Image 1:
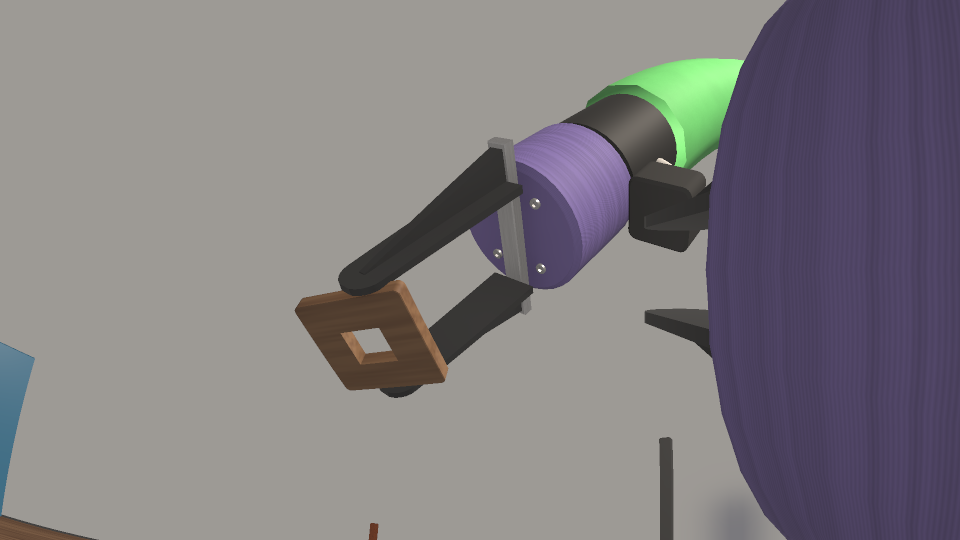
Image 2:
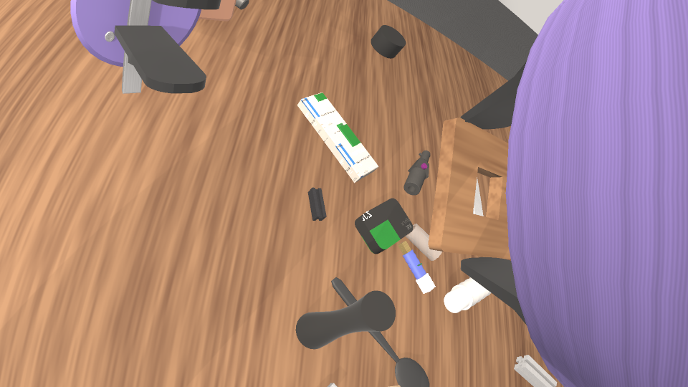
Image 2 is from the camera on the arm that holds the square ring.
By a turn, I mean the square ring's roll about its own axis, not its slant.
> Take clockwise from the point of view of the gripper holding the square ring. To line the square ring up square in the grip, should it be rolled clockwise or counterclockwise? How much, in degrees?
counterclockwise, 10.7°
